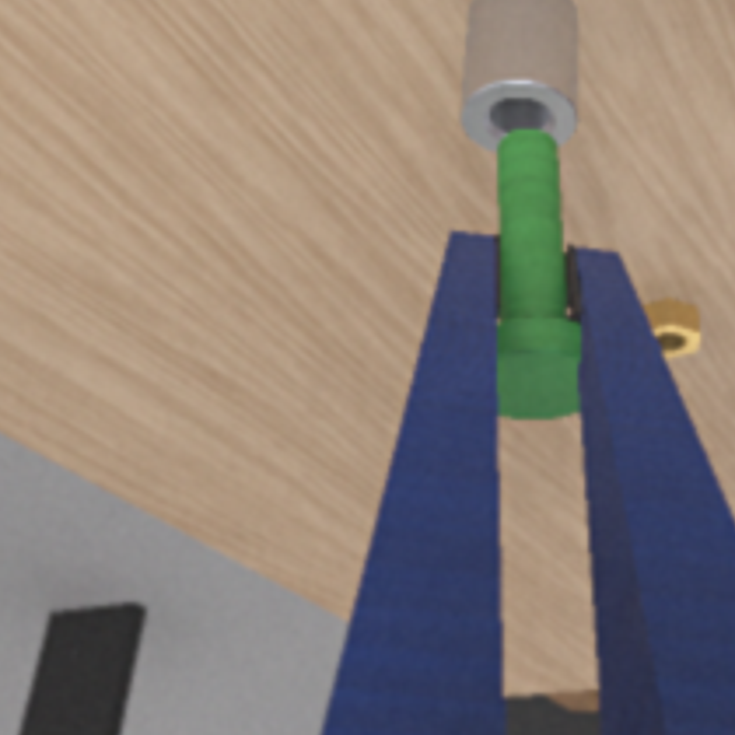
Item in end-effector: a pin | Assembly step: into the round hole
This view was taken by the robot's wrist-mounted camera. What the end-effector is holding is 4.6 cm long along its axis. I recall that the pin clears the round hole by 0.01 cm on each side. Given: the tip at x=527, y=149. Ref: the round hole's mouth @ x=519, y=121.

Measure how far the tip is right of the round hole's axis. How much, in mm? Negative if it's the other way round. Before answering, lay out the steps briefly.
Tip at x=527, y=149, round hole at x=519, y=121
Gap along the axis ≈ 10.6 mm
Pushed straight in, it lands at x=529, y=102
Its miss has a component of 9.6 px right
Scale that way ≈ 5.61 px/mm
Offset = 9.6 / 5.61 = 1.7 mm
Answer: 1.7

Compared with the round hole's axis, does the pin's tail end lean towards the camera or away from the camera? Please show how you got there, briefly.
Tip at x=527, y=149
30 mm back along its center line: x=533, y=295
If it were straight, that would be at x=522, y=299
The difference has a component of 3.6 px towards the camera
At about 3.32 px/mm, that's 3.6 / 3.32 = 1.1 mm
Its tail end leans asin(1.1 / 30) = 2° that way, so its tip points away from the camera
Answer: Towards

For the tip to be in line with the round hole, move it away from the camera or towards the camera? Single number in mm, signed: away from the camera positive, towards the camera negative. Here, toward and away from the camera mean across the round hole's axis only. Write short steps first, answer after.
Tip at x=527, y=149, round hole at x=519, y=121
Gap along the axis ≈ 10.6 mm
Pushed straight in, it lands at x=529, y=102
Its miss has a component of 19.8 px towards the camera
Scale that way ≈ 3.64 px/mm
Offset = 19.8 / 3.64 = 5.4 mm
Answer: 5.4

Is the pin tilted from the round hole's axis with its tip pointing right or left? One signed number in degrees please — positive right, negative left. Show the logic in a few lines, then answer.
Tip at x=527, y=149
30 mm back along its center line: x=533, y=295
If it were straight, that would be at x=522, y=299
The difference has a component of 9.8 px right
At about 6.41 px/mm, that's 9.8 / 6.41 = 1.5 mm
Its tail end leans asin(1.5 / 30) = 3° that way, so its tip points left
Answer: -3

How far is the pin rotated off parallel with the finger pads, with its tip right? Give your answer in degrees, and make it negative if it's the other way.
-4

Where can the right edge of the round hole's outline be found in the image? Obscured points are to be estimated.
x=548, y=122

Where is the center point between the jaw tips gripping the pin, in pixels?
x=532, y=249

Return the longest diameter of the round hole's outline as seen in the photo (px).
59 px

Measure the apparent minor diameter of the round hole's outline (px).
38 px

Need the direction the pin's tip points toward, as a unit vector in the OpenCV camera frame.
[-0.01, -0.80, 0.60]
